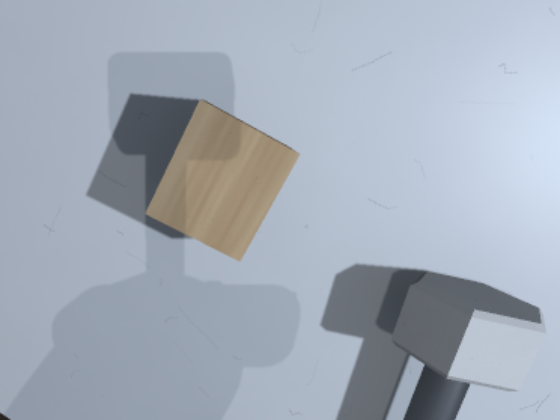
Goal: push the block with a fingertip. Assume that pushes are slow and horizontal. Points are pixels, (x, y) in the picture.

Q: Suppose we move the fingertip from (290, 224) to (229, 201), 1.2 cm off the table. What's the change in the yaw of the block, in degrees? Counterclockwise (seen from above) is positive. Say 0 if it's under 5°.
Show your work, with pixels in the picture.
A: In the picture, it goes mostly left.
The center of mass is at (221, 178).
The push's line passes below the center of mass.
Pushing left, below the center of mass, turns it clockwise.
Answer: -27
